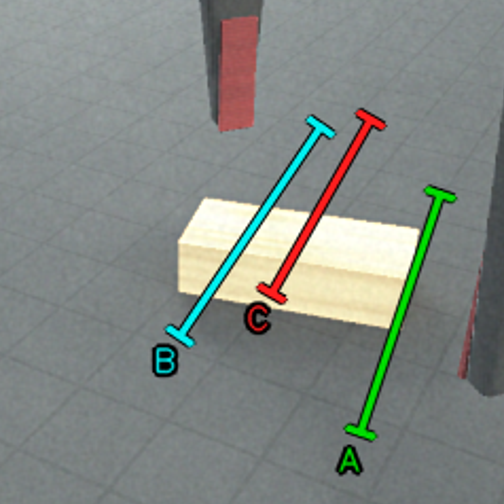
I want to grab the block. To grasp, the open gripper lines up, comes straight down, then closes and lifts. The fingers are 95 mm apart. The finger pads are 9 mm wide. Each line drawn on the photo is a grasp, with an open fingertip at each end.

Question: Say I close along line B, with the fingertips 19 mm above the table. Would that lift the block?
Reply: No
